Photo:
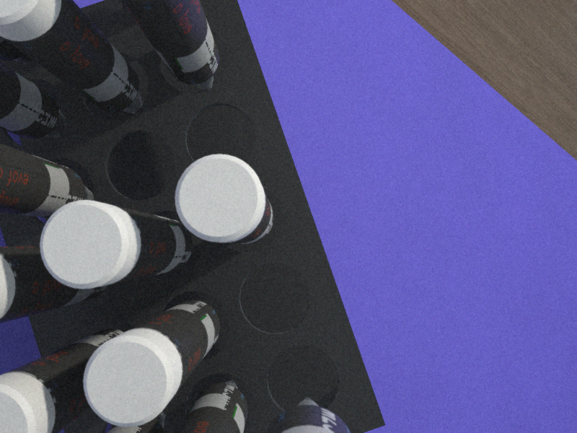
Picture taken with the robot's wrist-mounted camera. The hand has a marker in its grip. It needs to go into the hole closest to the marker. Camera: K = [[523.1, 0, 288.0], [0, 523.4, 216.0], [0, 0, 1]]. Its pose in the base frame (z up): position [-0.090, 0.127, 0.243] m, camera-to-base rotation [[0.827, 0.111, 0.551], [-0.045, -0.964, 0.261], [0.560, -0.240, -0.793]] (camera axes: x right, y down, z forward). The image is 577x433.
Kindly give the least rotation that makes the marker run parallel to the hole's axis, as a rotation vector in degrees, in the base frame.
[1, 2, 1]

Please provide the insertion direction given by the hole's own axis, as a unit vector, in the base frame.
[0.56, 0.20, -0.80]

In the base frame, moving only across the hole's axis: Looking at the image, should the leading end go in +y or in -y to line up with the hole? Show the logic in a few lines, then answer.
Move right ≈ -0.2 mm, along [0.83, -0.05, 0.56]
Move down in the image ≈ 4.3 mm, along [0.08, -0.98, -0.19]
y: -0.2 × -0.05 + 4.3 × -0.98 = -4.2 mm
So: -y

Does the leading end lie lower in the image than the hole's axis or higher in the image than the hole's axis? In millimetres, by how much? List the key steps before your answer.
Leading end at (307,400), hole at (303,381)
Gap along the axis ≈ 35.6 mm
Pushed straight in, it lands at (303,367)
Its miss has a component of 14.0 px up in the image
Scale that way ≈ 3.26 px/mm
Offset = 14.0 / 3.26 = 4.3 mm
So: Higher, 4.3 mm

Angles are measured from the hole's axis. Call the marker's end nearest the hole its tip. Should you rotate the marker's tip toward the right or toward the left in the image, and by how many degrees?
Toward the left, 2°

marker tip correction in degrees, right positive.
-2

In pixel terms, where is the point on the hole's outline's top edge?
(303,344)

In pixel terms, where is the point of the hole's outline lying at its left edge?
(267,381)

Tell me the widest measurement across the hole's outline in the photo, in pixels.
73 px

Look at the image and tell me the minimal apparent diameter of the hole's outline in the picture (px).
71 px

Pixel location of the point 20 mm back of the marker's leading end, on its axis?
(307,427)

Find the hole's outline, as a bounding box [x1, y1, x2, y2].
[267, 344, 338, 417]

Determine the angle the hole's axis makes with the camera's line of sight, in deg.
14°

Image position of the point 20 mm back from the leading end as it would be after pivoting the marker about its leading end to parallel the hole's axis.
(311,429)
